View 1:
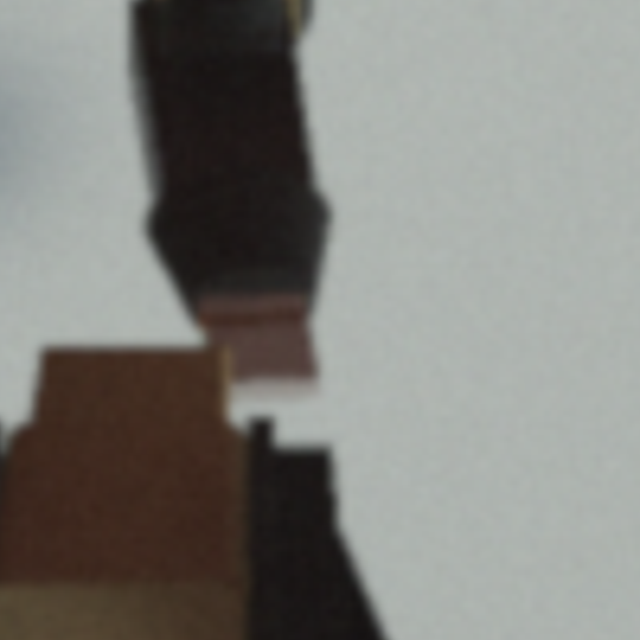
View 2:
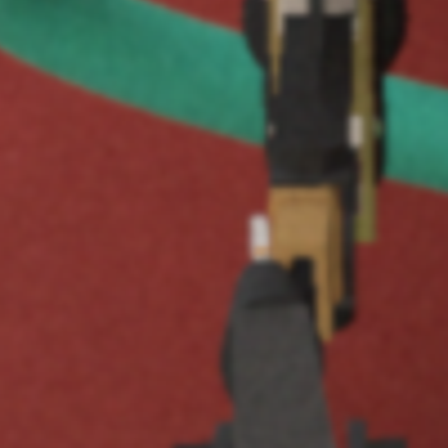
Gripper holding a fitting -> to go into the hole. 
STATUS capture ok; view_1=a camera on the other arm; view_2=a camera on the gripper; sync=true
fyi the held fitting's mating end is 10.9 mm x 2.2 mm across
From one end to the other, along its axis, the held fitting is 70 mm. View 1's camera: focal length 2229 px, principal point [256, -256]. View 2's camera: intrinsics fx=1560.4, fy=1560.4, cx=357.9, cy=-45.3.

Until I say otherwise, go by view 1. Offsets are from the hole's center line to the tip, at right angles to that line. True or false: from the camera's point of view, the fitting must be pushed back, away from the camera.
False

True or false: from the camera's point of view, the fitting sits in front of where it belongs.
False

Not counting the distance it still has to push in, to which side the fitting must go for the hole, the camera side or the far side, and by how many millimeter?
To the camera side, 5.2 mm.

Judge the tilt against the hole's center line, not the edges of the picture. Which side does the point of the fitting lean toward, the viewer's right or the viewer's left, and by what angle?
The viewer's right, 5.2°

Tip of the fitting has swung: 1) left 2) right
2

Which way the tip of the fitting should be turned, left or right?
It should be turned to the left.

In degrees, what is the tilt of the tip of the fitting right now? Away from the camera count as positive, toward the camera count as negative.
+5.8°

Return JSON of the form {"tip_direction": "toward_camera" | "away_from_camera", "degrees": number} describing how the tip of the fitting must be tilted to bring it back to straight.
{"tip_direction": "toward_camera", "degrees": 5.8}

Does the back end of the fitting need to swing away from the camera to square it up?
Yes

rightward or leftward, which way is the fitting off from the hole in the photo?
rightward

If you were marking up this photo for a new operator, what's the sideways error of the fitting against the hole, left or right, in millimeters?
Right, 12.0 mm

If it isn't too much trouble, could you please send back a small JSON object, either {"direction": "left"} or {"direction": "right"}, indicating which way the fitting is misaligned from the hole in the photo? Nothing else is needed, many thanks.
{"direction": "right"}
